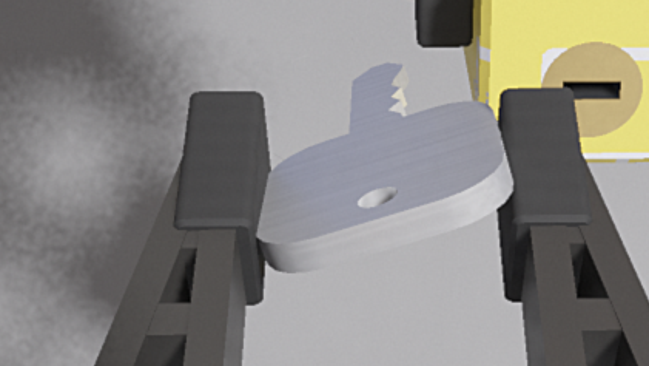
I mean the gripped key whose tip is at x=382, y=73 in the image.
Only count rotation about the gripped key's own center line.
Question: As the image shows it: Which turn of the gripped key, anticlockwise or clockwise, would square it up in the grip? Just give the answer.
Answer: clockwise

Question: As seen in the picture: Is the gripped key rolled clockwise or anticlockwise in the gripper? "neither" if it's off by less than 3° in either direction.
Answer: anticlockwise

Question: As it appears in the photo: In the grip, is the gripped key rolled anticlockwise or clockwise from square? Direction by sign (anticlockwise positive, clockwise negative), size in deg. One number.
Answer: 18

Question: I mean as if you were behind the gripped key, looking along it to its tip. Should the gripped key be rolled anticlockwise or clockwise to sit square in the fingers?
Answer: clockwise
